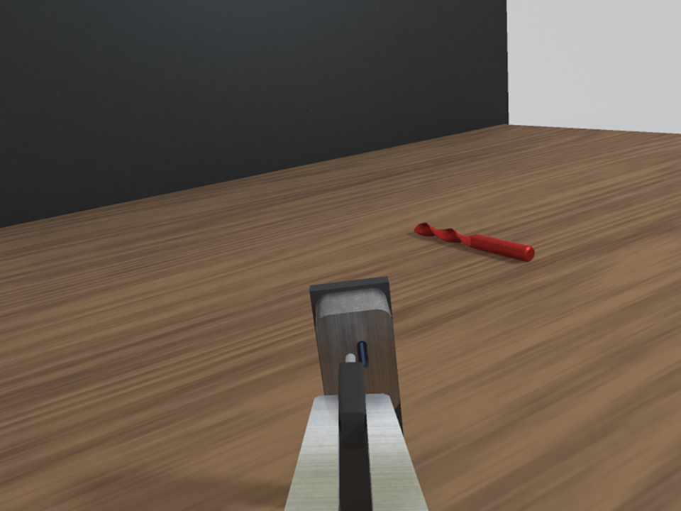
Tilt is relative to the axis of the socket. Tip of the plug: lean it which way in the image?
Left
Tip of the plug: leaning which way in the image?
Right
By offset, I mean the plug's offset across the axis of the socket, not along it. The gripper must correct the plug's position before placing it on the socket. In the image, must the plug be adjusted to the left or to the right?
To the right
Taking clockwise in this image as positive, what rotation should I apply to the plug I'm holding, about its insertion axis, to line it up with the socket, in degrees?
-5°
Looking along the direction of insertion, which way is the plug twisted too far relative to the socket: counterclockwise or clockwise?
clockwise
